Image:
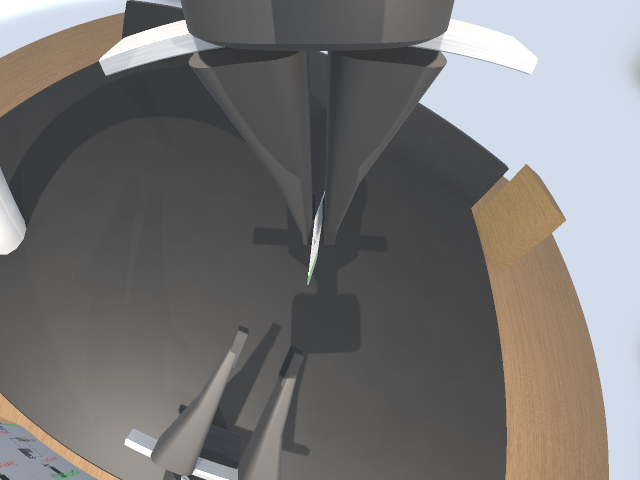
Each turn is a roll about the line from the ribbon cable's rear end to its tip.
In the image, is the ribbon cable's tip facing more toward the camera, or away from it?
away
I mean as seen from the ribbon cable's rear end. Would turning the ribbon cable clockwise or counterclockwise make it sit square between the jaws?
counterclockwise
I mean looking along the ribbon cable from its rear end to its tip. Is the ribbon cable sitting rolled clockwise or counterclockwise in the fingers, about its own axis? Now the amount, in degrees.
14° clockwise
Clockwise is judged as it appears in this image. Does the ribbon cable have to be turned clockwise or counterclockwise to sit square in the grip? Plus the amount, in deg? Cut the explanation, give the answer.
14° counterclockwise
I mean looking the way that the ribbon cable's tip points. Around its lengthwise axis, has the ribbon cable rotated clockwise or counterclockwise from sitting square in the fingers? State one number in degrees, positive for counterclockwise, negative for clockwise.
-14
